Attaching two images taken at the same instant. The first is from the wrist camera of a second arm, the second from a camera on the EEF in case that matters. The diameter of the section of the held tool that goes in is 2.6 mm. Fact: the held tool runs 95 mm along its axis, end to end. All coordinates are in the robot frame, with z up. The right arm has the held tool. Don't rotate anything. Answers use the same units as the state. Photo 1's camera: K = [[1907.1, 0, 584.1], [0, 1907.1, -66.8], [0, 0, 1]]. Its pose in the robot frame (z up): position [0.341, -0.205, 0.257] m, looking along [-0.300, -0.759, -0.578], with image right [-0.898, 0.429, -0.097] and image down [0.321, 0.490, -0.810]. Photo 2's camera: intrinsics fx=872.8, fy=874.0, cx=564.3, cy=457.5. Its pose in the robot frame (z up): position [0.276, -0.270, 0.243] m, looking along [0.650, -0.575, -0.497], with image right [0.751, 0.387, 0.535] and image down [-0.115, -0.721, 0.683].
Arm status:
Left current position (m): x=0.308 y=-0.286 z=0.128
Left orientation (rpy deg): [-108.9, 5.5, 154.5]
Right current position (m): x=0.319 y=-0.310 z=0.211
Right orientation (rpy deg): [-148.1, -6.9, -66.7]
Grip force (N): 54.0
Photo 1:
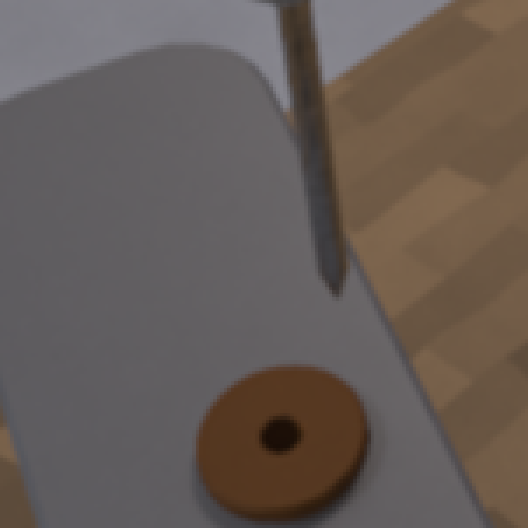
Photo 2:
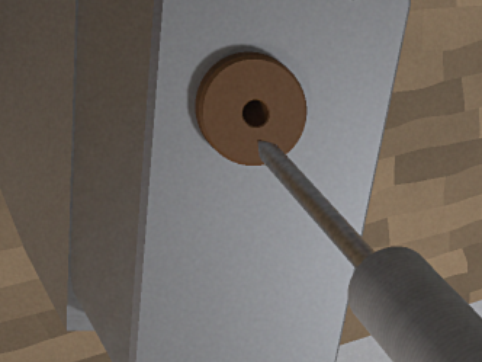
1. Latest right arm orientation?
[-148.1, -6.9, -66.7]
